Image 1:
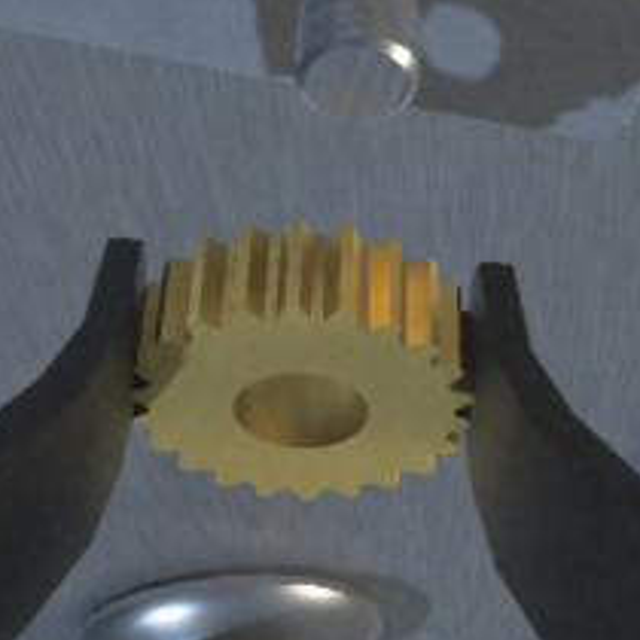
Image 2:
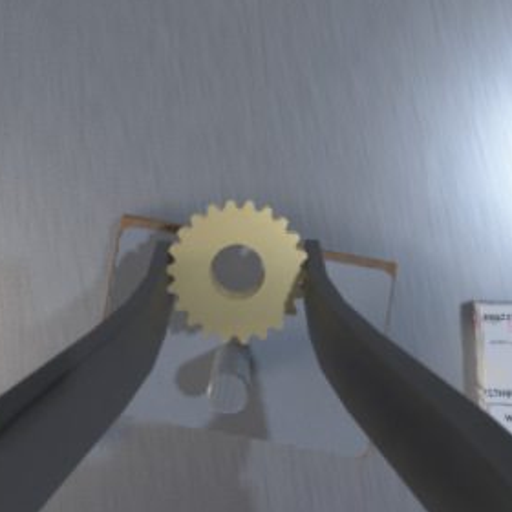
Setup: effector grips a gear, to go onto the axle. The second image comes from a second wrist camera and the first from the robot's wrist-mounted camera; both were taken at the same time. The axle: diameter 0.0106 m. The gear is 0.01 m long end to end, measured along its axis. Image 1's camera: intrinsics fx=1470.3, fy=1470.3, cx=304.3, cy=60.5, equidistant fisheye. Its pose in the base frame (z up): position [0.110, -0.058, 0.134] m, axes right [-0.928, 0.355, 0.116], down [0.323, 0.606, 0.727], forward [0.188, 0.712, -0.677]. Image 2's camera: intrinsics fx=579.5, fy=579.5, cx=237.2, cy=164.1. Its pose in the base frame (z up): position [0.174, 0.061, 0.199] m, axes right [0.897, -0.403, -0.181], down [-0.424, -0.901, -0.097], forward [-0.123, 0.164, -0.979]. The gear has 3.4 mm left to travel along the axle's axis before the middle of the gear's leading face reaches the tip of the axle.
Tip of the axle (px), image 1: (357, 85)
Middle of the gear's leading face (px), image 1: (305, 329)
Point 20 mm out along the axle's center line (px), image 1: (352, 274)
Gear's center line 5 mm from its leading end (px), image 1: (302, 370)
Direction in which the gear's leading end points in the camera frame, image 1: [0.04, -0.68, 0.73]
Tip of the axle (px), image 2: (228, 393)
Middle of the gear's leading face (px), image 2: (238, 266)
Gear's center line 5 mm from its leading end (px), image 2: (237, 269)
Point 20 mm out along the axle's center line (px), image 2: (225, 422)
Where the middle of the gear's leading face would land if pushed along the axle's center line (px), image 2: (238, 264)
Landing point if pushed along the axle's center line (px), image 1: (306, 302)

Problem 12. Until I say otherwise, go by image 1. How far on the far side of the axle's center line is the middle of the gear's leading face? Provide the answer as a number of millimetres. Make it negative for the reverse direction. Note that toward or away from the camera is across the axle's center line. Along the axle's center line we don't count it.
31.8

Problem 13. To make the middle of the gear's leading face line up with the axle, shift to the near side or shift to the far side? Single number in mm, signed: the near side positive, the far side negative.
31.8

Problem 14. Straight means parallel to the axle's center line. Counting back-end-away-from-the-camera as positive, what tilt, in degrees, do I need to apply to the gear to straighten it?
2 degrees

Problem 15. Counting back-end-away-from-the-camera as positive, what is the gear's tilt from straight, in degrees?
-2 degrees
